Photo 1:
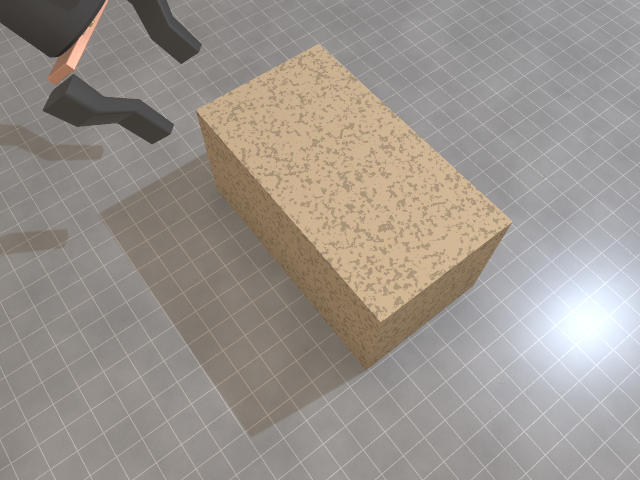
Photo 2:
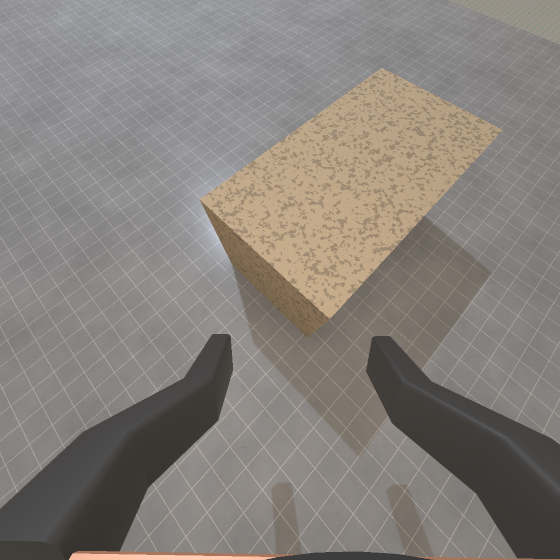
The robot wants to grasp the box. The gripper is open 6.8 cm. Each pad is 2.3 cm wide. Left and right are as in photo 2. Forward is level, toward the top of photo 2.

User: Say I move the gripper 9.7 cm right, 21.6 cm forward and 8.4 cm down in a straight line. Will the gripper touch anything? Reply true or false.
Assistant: true
